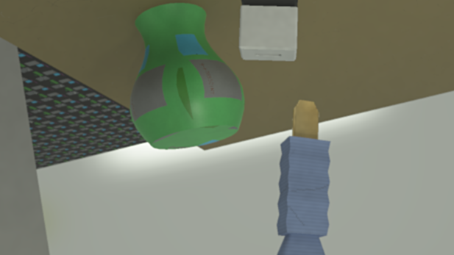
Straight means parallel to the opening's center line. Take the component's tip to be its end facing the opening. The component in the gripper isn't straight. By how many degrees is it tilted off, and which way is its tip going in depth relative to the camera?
8.9°, tip away from the camera
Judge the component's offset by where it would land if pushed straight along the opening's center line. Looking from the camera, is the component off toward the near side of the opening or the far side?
Near side
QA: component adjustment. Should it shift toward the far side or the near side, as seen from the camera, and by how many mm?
Far side, 11.0 mm
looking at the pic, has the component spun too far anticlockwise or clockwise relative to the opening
clockwise
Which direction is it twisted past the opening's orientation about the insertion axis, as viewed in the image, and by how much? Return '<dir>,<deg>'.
clockwise,16.6
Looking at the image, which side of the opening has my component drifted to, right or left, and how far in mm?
Right, 7.1 mm
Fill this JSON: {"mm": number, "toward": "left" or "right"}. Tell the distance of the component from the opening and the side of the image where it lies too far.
{"mm": 7.1, "toward": "right"}
